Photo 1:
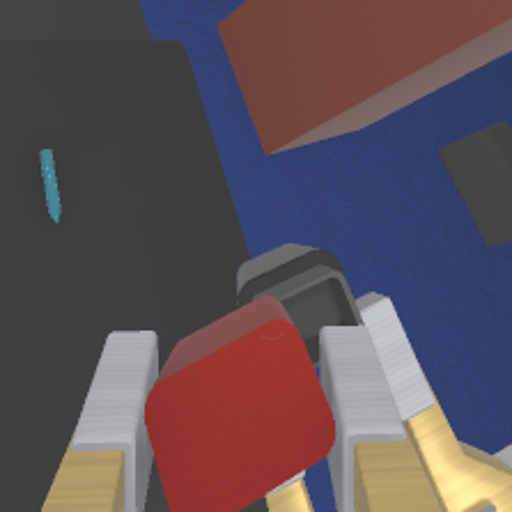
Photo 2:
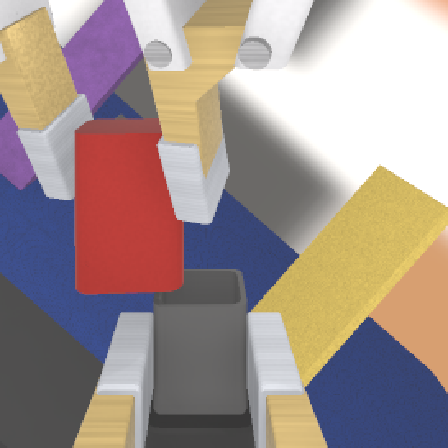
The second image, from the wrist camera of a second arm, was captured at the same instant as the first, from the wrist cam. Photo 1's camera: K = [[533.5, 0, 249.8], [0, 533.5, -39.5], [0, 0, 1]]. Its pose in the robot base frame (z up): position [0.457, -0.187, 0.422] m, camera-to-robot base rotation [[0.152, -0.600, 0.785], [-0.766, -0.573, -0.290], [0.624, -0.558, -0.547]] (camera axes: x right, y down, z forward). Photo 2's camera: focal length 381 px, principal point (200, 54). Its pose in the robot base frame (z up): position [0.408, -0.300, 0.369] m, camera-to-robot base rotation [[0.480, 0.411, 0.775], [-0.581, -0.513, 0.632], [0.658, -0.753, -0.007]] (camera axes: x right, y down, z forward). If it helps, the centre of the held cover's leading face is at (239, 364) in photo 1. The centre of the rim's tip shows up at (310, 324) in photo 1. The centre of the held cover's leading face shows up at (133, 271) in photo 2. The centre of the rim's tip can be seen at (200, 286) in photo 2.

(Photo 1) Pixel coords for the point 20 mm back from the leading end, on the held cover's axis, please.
(239, 391)

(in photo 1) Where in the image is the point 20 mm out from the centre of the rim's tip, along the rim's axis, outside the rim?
(324, 342)

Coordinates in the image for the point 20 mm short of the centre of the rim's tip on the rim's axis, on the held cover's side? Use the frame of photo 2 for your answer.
(200, 201)

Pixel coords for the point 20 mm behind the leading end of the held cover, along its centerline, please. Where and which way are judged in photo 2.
(132, 186)

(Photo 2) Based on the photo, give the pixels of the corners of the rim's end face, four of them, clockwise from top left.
(159, 269), (241, 269), (248, 306), (152, 306)

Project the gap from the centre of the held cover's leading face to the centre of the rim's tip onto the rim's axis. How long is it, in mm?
3.6 mm

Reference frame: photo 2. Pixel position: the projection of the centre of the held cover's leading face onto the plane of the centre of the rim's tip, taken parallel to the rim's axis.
(133, 286)

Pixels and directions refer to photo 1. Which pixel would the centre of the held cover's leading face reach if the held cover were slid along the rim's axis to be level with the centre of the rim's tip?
(239, 360)

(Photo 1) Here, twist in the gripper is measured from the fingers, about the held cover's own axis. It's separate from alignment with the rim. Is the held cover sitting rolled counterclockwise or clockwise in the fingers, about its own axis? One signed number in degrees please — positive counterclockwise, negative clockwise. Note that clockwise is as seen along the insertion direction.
23

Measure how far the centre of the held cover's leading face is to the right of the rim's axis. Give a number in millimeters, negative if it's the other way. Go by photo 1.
-14.6

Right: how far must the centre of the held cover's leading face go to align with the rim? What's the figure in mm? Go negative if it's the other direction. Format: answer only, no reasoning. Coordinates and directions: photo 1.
14.6

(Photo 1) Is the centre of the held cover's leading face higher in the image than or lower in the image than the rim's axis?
Lower

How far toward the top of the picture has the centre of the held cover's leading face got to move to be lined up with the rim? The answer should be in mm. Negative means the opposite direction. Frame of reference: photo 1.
5.9

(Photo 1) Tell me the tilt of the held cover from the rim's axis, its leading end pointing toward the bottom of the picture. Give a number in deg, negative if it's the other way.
0
